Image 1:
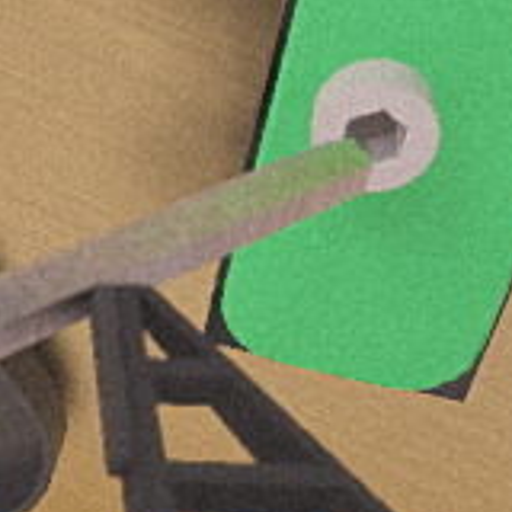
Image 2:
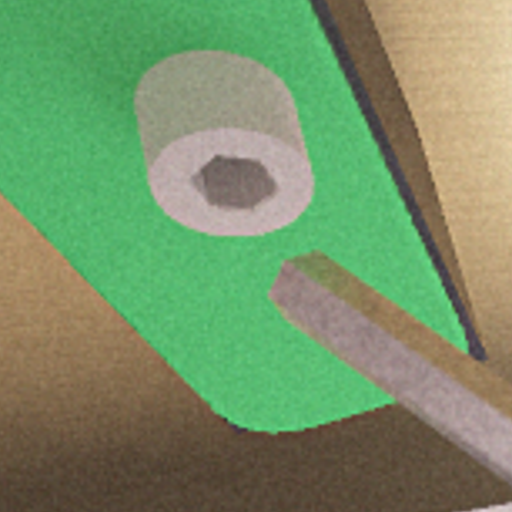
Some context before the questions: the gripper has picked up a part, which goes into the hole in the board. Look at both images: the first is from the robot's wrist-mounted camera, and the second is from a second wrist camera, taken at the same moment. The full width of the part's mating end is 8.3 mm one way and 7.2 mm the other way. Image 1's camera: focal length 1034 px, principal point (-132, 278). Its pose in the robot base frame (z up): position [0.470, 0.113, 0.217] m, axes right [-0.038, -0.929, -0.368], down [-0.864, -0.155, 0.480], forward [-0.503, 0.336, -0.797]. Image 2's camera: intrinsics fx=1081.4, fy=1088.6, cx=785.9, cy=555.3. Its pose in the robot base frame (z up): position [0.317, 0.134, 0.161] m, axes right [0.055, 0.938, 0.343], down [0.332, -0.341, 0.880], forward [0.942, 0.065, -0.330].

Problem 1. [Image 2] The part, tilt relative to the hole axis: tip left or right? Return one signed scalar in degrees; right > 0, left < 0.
-31
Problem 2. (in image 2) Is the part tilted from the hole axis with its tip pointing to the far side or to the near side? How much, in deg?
11° to the far side
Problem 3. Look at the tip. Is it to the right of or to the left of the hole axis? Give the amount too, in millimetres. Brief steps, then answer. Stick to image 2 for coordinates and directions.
Tip at (298, 282), hole at (234, 185)
Gap along the axis ≈ 13.8 mm
Pushed straight in, it lands at (274, 182)
Its miss has a component of 39.7 px right
Scale that way ≈ 9.92 px/mm
Offset = 39.7 / 9.92 = 4.0 mm
Answer: 4.0 mm right
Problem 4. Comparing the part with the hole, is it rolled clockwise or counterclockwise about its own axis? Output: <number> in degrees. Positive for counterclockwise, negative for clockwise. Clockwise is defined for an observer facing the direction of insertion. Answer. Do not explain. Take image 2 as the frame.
0
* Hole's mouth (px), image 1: (373, 139)
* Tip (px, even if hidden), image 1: (346, 165)
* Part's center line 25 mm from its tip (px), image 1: (221, 219)
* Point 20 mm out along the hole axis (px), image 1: (377, 199)
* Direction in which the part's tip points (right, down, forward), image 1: [0.82, -0.31, 0.49]
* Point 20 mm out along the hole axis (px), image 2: (268, 335)
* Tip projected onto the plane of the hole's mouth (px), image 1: (346, 127)
